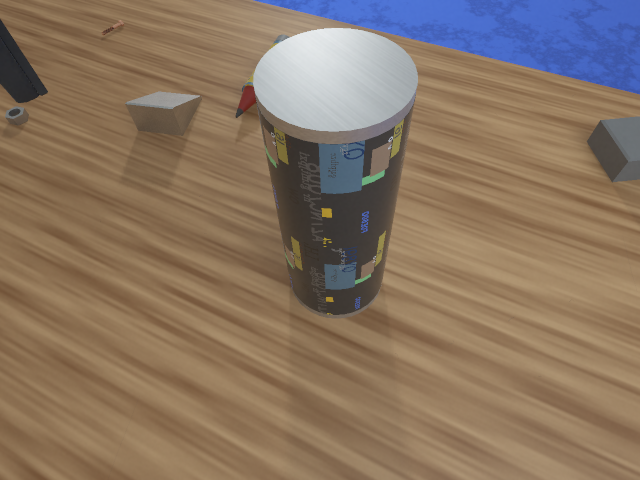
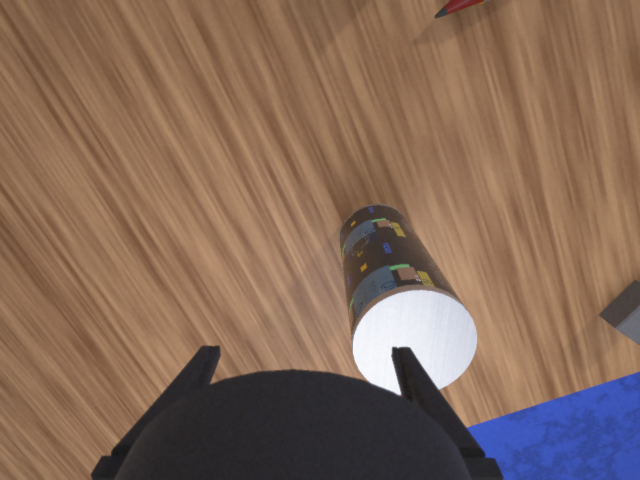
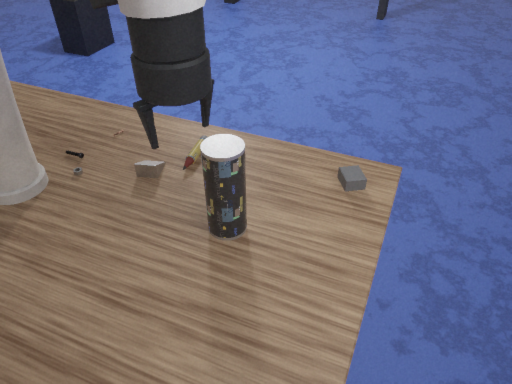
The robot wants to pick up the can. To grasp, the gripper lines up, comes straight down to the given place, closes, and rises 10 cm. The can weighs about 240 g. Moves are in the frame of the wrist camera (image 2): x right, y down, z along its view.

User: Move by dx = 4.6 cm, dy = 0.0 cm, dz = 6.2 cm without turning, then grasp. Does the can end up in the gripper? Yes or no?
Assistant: Yes

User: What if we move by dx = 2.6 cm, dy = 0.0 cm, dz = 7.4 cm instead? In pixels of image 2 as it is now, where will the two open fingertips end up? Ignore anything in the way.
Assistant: (302, 312) and (414, 313)

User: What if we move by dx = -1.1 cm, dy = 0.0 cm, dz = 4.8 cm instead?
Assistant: (223, 322) and (351, 323)
